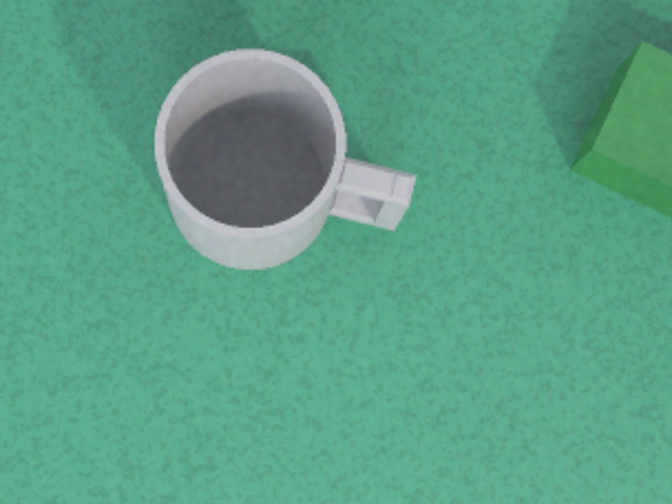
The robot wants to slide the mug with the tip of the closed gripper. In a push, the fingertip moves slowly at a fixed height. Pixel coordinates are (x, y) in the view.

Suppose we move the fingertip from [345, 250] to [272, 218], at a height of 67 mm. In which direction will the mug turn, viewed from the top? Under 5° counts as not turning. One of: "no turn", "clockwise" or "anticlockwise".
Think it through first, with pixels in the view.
In the view, it goes mostly left.
The center of mass is at [266, 173]. Projected to the push's height, it's at [266, 164].
The push's line passes below the center of mass.
Pushing left, below the center of mass, turns it clockwise.
Answer: clockwise
